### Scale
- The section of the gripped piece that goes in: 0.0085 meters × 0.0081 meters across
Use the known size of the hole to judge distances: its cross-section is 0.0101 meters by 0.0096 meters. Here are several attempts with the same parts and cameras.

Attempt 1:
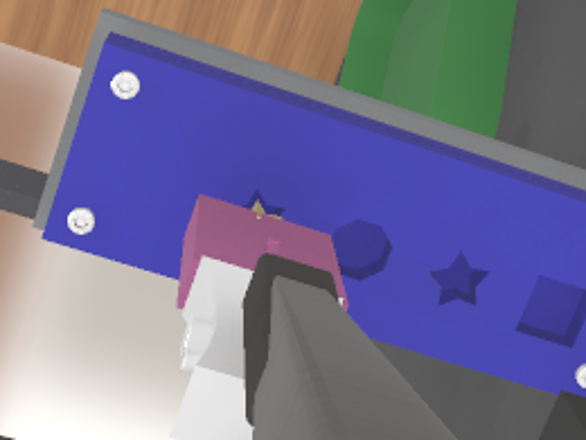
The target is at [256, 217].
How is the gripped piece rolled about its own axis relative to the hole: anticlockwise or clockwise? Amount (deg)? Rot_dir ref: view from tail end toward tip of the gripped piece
0°

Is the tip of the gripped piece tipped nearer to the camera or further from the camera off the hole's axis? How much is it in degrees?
0°

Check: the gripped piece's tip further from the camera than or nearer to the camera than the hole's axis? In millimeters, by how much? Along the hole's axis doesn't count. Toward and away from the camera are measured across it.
0 mm

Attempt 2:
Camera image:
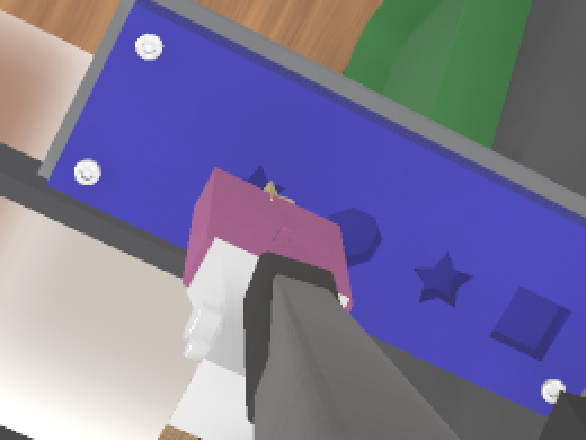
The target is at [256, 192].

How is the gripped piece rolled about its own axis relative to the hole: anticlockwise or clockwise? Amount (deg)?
0°

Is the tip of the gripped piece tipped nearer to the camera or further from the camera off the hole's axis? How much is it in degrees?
4° nearer

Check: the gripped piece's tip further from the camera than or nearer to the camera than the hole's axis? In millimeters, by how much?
1 mm nearer

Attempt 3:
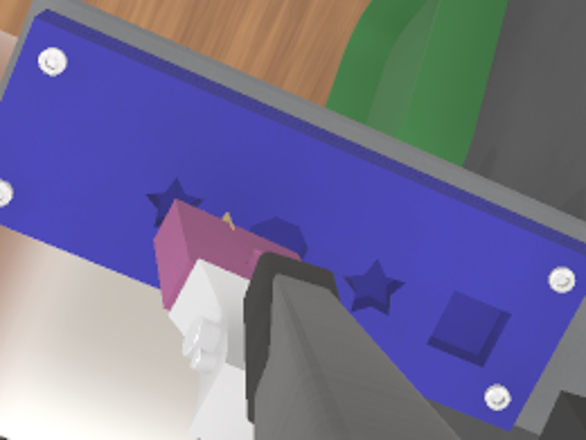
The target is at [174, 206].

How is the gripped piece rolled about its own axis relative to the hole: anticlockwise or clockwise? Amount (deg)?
4° clockwise

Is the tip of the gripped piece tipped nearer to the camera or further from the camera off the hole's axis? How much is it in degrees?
2° further

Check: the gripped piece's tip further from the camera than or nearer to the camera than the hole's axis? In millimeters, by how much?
2 mm further

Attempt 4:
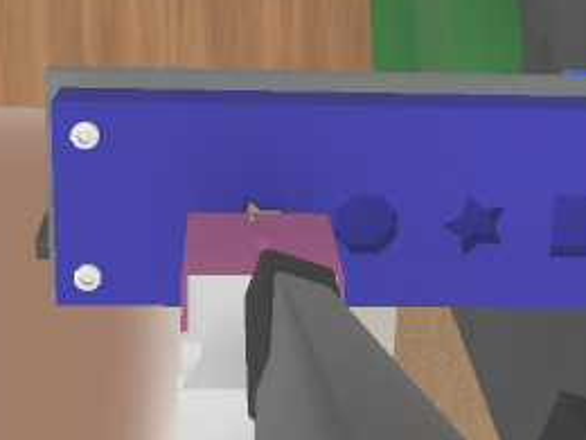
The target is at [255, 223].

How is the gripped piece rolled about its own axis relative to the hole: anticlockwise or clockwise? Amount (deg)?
0°

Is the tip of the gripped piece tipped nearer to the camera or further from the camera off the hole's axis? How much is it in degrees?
0°

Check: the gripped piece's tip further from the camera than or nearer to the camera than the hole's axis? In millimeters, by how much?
0 mm
